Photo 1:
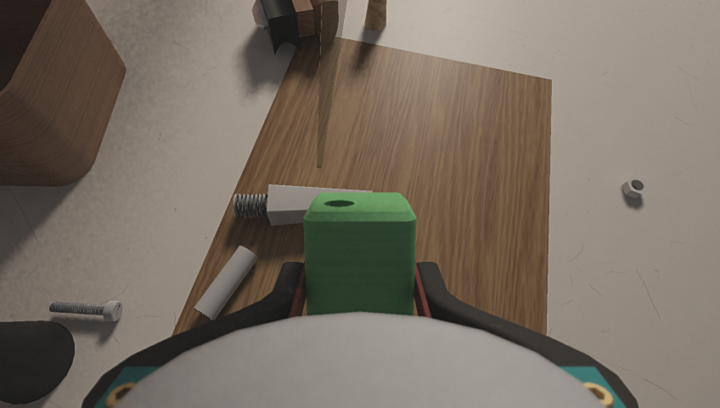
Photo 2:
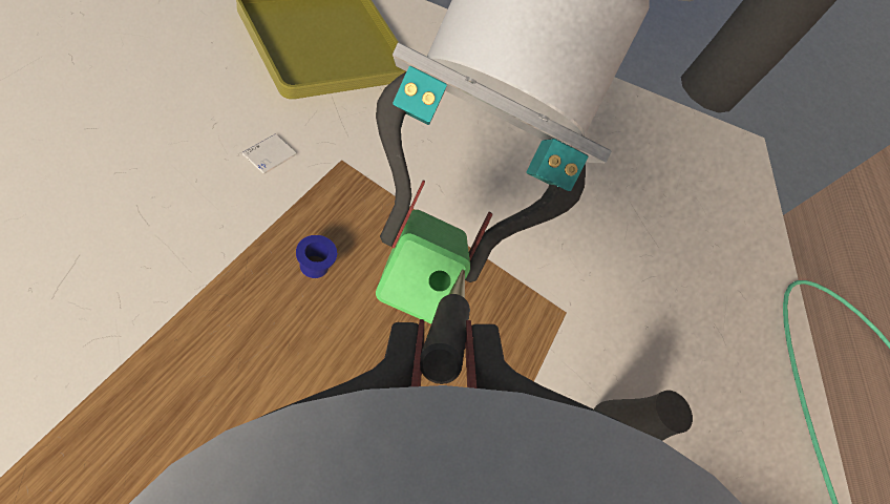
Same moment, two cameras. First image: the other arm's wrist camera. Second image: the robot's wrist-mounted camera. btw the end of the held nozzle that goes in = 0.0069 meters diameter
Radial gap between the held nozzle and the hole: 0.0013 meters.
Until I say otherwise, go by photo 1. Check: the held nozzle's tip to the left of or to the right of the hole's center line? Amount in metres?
0.0055 m left
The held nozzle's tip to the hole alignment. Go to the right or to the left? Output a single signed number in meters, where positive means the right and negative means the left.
+0.0055
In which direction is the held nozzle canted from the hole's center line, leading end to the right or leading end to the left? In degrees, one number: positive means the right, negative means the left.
-6
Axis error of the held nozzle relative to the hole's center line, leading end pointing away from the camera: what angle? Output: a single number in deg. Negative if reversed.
+3
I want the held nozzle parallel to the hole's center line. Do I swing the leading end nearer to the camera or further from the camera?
Nearer
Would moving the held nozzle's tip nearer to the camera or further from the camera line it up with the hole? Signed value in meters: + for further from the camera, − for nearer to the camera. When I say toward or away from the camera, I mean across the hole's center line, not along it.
+0.0115
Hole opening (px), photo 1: (339, 203)
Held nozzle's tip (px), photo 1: (319, 167)
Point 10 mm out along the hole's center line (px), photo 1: (338, 170)
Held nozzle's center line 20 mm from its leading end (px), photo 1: (326, 90)
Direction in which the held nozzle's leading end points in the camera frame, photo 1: [-0.12, 0.96, 0.26]
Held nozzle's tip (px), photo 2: (463, 271)
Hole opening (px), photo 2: (439, 281)
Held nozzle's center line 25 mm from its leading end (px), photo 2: (458, 288)
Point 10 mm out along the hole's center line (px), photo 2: (439, 289)
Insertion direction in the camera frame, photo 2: [0.01, -0.29, 0.96]
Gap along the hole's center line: 0.0124 m
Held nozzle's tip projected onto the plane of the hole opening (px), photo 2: (462, 261)
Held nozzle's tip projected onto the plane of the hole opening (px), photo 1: (320, 212)
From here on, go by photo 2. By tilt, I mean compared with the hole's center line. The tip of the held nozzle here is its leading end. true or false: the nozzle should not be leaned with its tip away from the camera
true
